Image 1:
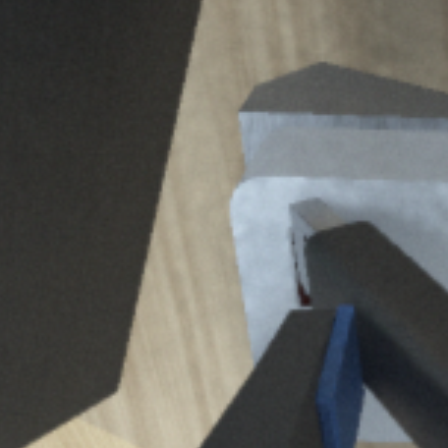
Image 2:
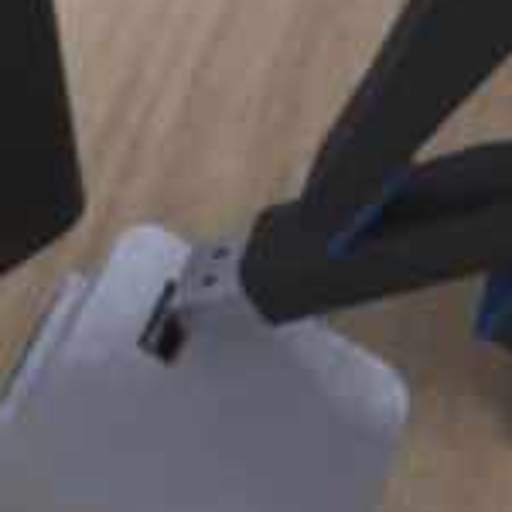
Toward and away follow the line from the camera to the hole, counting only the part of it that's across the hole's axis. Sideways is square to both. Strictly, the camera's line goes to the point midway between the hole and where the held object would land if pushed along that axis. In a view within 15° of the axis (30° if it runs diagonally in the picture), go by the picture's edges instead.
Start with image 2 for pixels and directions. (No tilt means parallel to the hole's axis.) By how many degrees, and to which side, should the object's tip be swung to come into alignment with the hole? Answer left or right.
30 degrees, right
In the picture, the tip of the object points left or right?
left
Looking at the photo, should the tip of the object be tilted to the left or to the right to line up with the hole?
To the right.
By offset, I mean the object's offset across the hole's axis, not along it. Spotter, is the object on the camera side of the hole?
No
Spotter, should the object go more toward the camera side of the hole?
Yes
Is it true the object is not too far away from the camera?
No
